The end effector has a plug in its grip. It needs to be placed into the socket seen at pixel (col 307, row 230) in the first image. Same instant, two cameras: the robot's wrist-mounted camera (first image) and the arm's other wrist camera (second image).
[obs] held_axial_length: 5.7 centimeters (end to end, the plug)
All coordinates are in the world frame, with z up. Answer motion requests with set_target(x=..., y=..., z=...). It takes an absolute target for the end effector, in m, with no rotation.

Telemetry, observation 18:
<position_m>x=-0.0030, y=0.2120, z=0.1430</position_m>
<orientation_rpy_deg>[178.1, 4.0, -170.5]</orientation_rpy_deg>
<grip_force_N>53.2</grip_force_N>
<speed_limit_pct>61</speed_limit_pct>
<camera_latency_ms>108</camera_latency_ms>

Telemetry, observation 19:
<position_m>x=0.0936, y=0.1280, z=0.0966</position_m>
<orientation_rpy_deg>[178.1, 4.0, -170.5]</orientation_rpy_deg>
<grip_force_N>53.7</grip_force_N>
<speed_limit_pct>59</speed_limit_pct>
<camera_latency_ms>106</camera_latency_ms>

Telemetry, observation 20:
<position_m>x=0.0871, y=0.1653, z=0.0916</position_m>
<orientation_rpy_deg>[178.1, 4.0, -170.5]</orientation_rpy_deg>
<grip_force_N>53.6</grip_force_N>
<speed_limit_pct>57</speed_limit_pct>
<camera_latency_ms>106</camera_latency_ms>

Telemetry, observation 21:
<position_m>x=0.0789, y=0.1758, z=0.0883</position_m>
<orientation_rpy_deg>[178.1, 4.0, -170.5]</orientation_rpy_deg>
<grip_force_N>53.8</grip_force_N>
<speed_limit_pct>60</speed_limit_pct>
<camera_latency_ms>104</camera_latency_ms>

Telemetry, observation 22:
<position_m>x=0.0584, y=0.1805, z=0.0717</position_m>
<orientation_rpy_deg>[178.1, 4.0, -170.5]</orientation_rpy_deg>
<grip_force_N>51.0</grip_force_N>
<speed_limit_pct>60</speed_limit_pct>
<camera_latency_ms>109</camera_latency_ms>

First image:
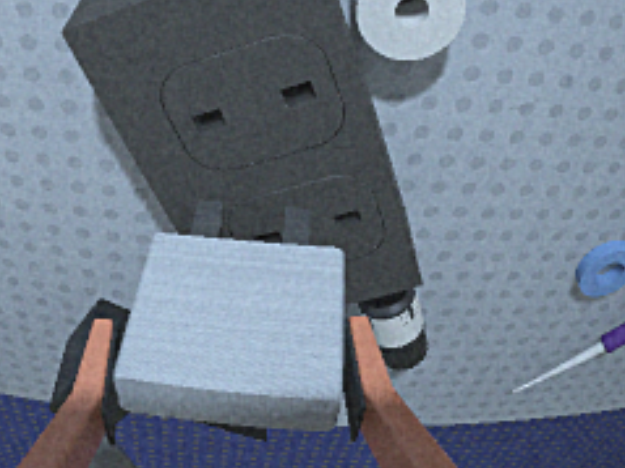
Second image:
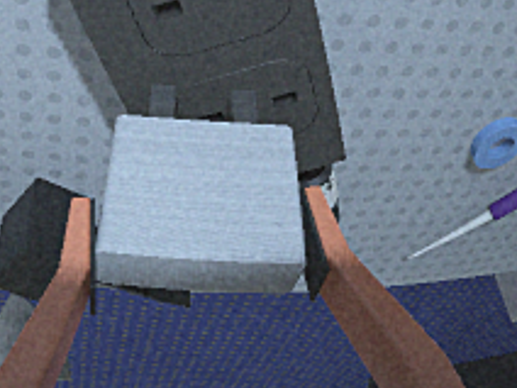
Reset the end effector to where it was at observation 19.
set_target(x=0.0936, y=0.1280, z=0.0966)
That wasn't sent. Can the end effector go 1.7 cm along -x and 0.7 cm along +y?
set_target(x=0.0414, y=0.1875, z=0.0717)
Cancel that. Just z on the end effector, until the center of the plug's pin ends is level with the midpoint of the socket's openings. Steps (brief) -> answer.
Now at x=0.0584, y=0.1805, z=0.0717
Move by x=0.0000, y=0.0000, z=-0.0025
x: 0.0584 + 0.0000 = 0.0584
y: 0.1805 + 0.0000 = 0.1805
z: 0.0717 - 0.0025 = 0.0692
So: set_target(x=0.0584, y=0.1805, z=0.0692)
